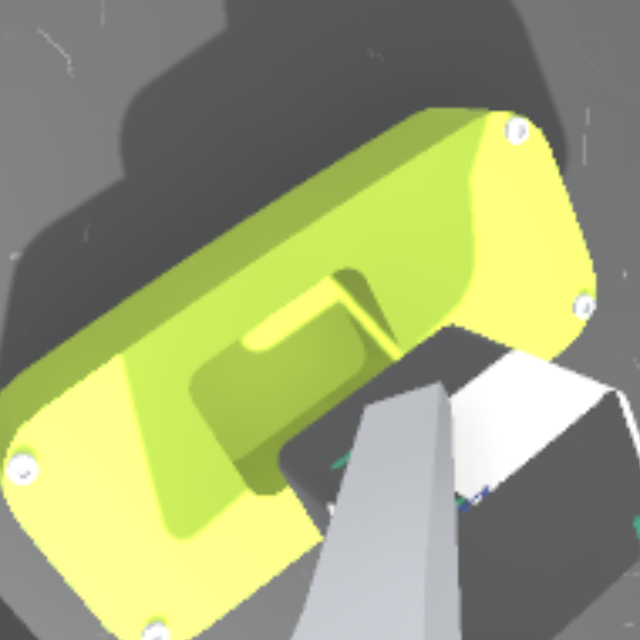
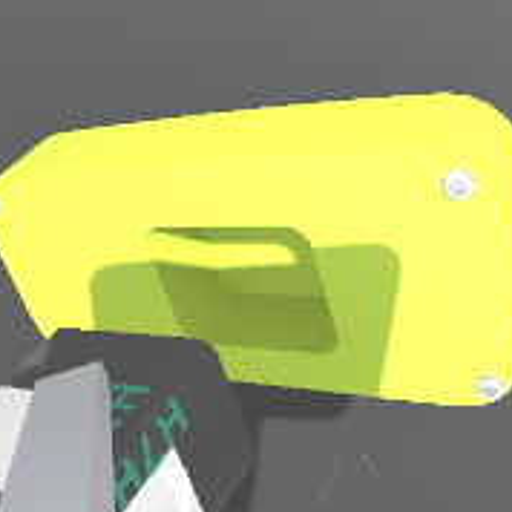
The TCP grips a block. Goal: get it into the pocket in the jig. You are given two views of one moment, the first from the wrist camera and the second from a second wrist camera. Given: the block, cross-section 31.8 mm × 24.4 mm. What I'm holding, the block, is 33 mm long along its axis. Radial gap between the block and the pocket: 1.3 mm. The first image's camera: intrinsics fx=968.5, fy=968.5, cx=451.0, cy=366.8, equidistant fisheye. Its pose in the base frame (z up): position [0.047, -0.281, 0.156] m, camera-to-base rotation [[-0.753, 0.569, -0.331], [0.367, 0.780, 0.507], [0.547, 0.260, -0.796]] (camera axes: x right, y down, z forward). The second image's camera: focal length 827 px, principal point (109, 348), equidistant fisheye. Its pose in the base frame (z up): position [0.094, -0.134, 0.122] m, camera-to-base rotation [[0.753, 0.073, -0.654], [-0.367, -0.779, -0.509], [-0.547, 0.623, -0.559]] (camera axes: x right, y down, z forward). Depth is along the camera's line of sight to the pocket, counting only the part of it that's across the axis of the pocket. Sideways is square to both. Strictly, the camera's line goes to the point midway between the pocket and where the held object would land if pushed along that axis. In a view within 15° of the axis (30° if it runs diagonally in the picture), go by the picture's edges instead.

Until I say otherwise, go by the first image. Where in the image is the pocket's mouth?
(307, 384)

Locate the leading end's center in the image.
(402, 450)

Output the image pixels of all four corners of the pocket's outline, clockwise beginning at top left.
(179, 380), (355, 258), (420, 387), (261, 507)

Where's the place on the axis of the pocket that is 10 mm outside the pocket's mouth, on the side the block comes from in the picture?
(334, 402)

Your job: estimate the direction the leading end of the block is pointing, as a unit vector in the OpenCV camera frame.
[-0.55, -0.26, 0.79]

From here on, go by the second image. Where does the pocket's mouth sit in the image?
(239, 290)

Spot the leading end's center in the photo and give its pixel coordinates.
(152, 392)

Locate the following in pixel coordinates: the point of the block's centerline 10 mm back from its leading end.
(117, 435)

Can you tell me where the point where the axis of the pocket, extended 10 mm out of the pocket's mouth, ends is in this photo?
(213, 323)

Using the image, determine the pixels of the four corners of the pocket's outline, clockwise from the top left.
(139, 227), (305, 225), (342, 355), (186, 342)

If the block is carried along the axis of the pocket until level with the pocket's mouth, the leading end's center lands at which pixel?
(237, 284)

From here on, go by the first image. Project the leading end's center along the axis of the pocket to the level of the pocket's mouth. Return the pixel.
(310, 390)

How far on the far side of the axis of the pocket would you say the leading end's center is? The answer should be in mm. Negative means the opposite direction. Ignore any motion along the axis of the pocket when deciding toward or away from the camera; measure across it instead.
+1.2

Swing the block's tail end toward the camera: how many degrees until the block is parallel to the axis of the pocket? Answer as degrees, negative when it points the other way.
+0.2
